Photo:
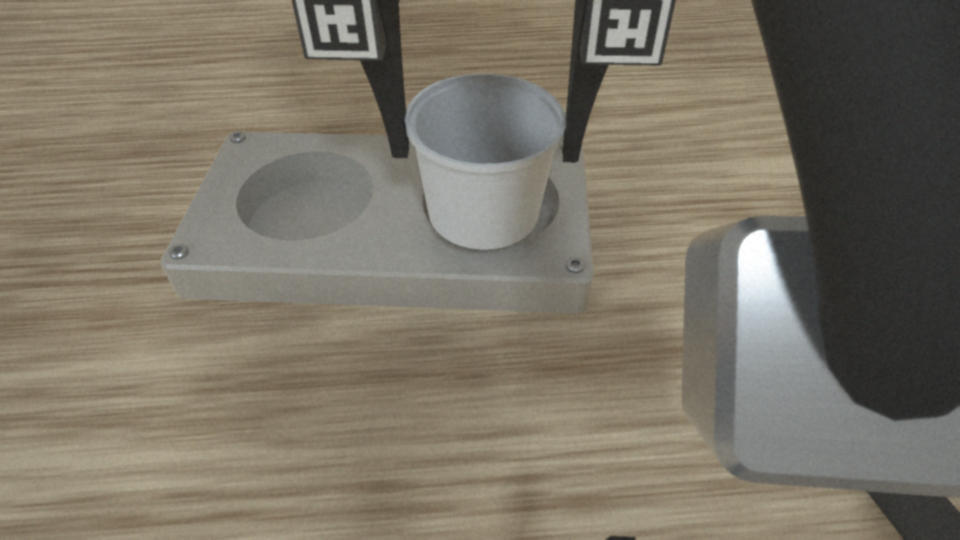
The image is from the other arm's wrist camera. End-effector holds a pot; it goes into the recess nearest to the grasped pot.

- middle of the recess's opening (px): (490, 198)
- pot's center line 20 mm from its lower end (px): (484, 156)
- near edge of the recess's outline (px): (491, 247)
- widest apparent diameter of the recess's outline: 137 px
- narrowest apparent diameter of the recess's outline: 90 px
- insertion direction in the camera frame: [0.01, 0.68, 0.74]
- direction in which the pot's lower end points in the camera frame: [-0.01, 0.68, 0.74]
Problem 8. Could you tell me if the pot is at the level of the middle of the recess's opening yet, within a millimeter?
no
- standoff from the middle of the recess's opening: 7 mm
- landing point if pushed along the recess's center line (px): (483, 228)
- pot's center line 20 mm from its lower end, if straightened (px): (483, 156)
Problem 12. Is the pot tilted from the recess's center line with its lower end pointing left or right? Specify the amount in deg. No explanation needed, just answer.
1 degree left
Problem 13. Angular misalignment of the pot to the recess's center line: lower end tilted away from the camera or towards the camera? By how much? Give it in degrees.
0 degrees
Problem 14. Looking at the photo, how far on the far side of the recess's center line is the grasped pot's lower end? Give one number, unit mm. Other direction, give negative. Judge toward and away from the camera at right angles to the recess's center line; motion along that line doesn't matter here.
-14
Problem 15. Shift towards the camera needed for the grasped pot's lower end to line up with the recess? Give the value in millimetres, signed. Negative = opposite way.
-14
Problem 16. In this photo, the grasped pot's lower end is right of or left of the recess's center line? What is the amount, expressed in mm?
2 mm left
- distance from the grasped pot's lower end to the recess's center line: 14 mm
